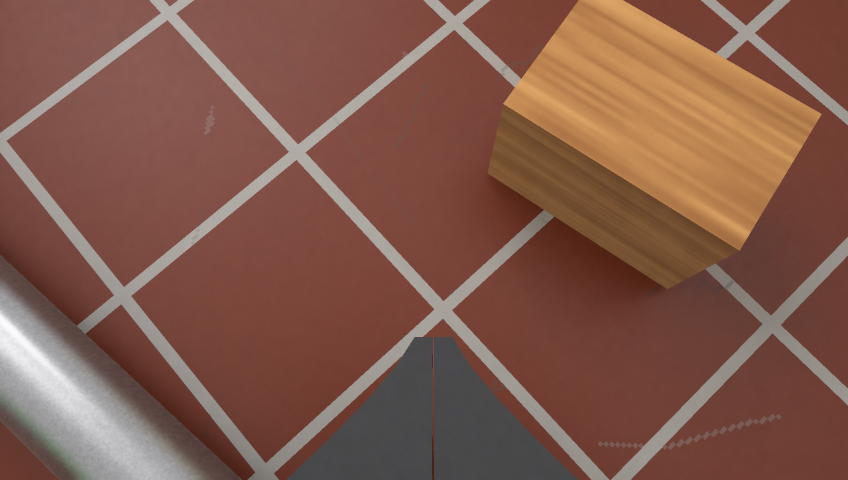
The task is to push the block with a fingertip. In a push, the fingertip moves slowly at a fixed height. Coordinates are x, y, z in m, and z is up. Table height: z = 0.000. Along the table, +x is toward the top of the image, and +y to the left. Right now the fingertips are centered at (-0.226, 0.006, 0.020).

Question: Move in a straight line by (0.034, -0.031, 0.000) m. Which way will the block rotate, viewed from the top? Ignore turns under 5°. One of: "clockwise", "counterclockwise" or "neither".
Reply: neither
